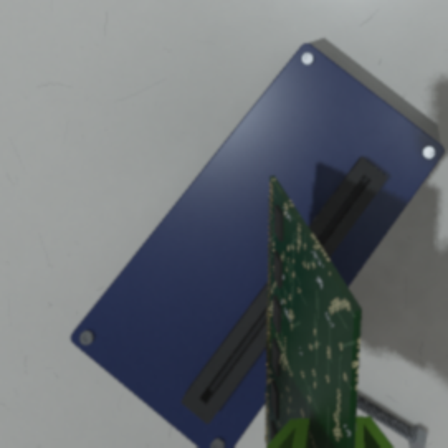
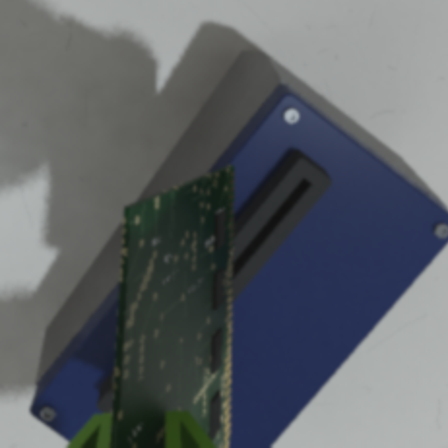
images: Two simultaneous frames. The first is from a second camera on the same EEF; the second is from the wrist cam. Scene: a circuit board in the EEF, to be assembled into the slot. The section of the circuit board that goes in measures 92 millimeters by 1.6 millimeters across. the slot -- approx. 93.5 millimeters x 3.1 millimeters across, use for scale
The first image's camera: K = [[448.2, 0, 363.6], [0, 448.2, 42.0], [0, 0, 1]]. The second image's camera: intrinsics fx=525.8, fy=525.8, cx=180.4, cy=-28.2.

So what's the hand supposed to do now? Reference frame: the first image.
Swing the circuit board's tail end 28 degrees left and 9 degrees closer to the camera, pivoting on its leading end. Twist it 39 degrees clockwise, as seen from its tail end. Move the circuit board 3.3 mm right and 1.9 mm closer to the camera. Then slide it straight in.
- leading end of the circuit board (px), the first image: (269, 313)
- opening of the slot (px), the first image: (288, 285)
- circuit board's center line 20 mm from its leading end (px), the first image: (288, 363)
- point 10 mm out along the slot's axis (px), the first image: (284, 297)
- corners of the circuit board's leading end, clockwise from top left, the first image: (269, 183), (274, 182), (269, 431), (264, 433)
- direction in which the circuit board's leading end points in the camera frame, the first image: [-0.45, -0.15, 0.88]
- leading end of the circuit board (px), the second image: (228, 344)
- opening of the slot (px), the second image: (211, 297)
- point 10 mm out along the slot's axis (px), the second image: (213, 321)
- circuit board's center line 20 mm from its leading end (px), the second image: (200, 381)
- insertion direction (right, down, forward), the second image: [0.01, -0.09, 1.00]
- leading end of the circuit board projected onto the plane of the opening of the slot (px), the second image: (223, 294)
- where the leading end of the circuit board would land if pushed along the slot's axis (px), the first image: (278, 288)
